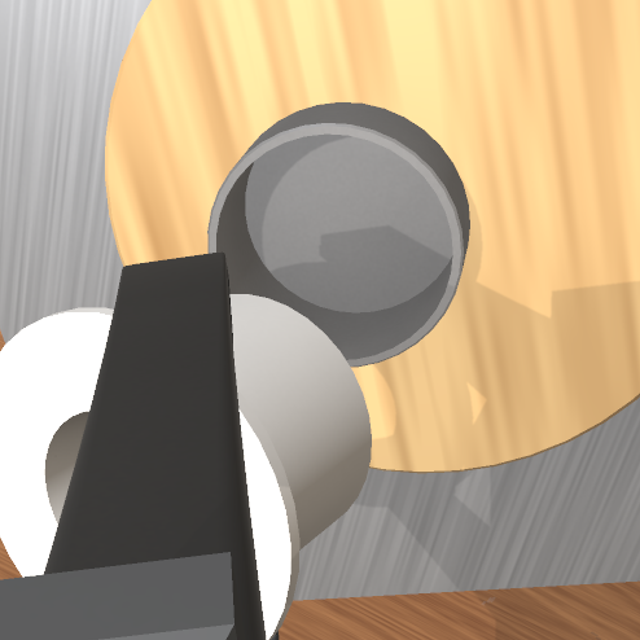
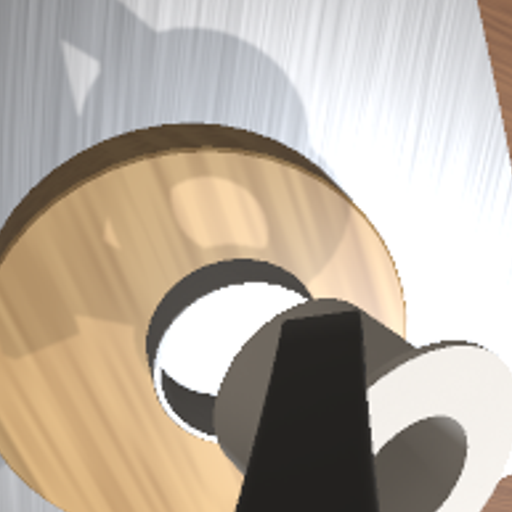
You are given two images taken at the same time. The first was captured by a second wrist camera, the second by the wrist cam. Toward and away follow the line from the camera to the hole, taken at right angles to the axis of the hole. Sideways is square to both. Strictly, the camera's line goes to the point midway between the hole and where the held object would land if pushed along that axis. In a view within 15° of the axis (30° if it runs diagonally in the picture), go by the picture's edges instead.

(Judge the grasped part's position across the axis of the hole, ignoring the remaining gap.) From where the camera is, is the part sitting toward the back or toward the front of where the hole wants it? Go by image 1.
back
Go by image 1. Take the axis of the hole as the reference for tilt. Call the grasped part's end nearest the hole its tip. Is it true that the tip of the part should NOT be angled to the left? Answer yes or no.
no
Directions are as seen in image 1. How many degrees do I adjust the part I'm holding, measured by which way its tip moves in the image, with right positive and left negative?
-20°
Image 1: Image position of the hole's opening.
[331, 252]
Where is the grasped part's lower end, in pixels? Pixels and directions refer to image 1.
[257, 418]
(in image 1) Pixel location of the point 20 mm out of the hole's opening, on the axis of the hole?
[308, 298]
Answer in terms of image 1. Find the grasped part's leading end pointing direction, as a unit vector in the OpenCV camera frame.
[0.59, -0.36, 0.73]
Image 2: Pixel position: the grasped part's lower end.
[300, 389]
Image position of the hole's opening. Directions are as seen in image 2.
[245, 367]
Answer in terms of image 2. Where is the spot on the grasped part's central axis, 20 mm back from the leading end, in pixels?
[363, 442]
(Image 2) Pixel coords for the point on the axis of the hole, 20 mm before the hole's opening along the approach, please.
[264, 412]
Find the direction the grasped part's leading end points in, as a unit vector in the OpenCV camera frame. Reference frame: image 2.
[-0.59, -0.52, 0.62]
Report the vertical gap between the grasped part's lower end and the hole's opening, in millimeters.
34.7
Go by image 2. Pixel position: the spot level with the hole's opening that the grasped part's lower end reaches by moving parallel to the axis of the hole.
[261, 311]
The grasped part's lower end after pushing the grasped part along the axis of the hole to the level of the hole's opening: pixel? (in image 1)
[301, 325]
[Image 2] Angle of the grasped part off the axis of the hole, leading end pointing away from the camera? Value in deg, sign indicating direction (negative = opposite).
-10
